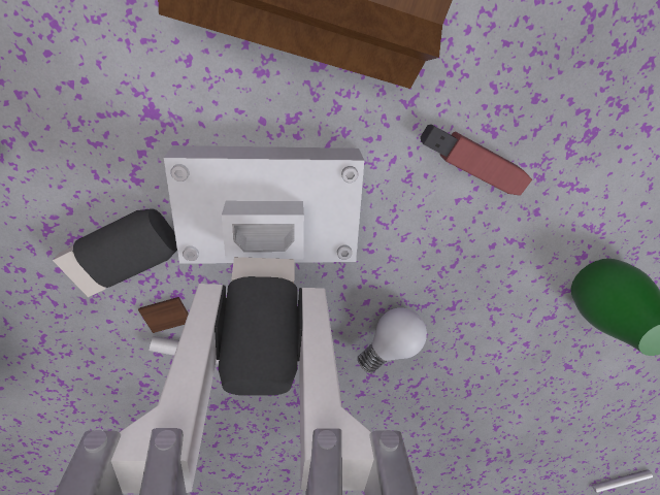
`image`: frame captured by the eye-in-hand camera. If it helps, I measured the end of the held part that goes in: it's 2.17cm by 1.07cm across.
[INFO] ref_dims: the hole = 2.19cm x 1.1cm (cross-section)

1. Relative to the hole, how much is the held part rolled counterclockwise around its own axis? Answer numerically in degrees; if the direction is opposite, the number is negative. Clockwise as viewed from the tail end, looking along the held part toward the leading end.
-3
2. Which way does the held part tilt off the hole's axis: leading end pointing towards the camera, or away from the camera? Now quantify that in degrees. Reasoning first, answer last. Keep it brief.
Leading end at (264, 266)
30 mm back along its center line: (259, 340)
If it were straight, that would be at (260, 317)
The difference has a component of 27.1 px away from the camera
At about 2.41 px/mm, that's 27.1 / 2.41 = 11.2 mm
Its tail end leans asin(11.2 / 30) = 22° that way, so its leading end points towards the camera
Answer: 22° towards
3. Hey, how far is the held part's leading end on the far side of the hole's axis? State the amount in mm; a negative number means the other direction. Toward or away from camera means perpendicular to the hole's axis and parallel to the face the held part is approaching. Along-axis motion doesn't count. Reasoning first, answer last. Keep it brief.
Leading end at (264, 266), hole at (263, 238)
Gap along the axis ≈ 10.4 mm
Pushed straight in, it lands at (265, 252)
Its miss has a component of 13.8 px away from the camera
Scale that way ≈ 2.23 px/mm
Offset = 13.8 / 2.23 = 6.2 mm
Answer: 6.2
